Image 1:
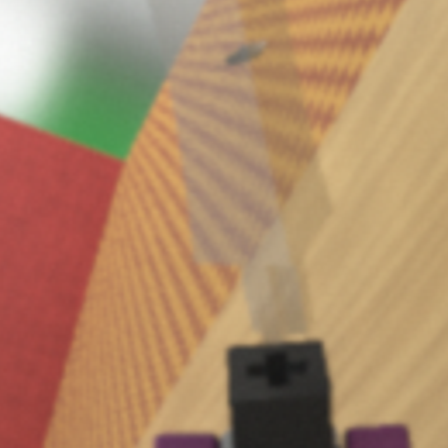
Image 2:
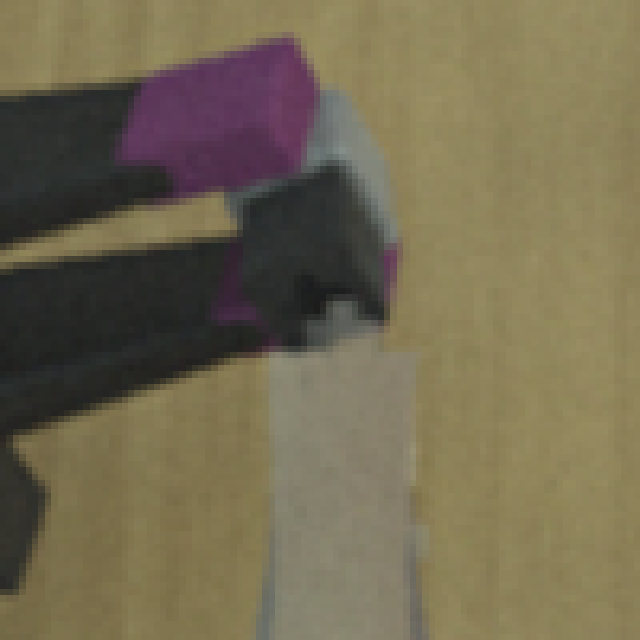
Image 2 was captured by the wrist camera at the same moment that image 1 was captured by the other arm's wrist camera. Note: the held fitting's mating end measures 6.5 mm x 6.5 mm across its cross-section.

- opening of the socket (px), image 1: (277,369)
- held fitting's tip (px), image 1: (283,328)
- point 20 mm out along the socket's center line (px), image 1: (268,201)
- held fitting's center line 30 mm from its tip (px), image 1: (232,65)
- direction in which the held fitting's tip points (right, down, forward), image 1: [0.18, 0.94, 0.29]
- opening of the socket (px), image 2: (315,302)
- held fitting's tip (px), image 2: (343,327)
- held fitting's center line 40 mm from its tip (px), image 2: (341,631)
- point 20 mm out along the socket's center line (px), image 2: (322,452)
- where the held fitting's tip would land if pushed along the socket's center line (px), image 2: (341,301)
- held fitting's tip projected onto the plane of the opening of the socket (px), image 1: (285,357)
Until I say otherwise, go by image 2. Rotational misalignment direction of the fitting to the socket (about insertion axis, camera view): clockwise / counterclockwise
clockwise
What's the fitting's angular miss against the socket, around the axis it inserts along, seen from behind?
25 degrees clockwise
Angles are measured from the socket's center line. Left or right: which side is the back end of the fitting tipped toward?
Left
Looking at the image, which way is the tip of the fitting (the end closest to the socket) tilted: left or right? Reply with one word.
right
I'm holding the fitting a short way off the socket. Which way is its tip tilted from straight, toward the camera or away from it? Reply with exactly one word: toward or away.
away
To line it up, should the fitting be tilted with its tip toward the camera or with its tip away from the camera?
Tilt it 7° with its tip toward the camera.
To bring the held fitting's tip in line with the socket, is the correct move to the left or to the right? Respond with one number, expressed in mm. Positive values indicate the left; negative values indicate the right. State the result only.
2.4
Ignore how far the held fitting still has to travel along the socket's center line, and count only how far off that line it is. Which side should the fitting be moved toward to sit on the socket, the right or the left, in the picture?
left
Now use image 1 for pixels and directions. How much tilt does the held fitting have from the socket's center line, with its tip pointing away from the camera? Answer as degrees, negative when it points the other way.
0
